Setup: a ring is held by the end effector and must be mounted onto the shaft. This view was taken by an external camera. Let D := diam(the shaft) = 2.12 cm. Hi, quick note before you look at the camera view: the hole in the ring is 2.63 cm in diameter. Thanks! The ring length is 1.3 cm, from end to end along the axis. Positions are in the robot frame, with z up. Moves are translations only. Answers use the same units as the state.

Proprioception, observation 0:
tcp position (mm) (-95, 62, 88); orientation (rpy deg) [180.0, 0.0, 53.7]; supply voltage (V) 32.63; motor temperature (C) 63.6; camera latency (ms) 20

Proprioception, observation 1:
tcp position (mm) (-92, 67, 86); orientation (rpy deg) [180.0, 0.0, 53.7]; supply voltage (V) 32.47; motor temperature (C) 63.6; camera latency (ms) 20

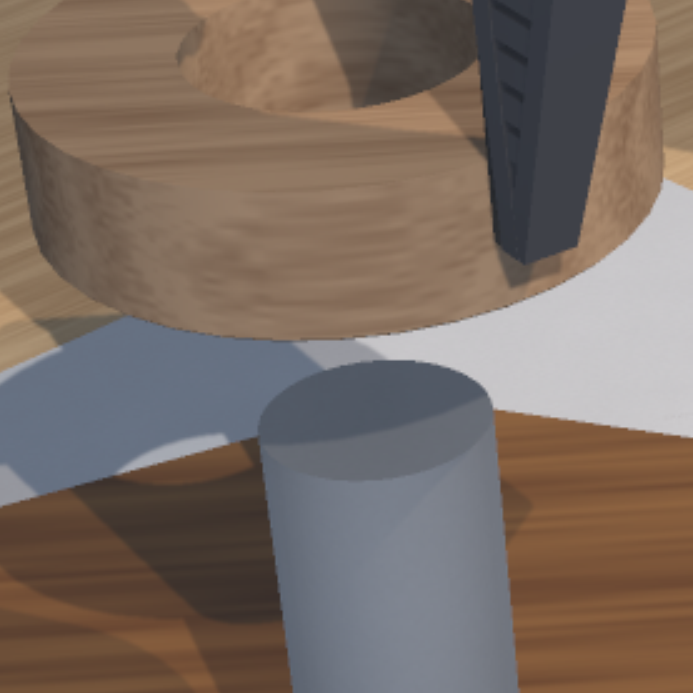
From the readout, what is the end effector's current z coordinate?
86
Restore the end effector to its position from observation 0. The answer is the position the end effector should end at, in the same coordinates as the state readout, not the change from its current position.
(-95, 62, 88)
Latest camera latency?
20 ms
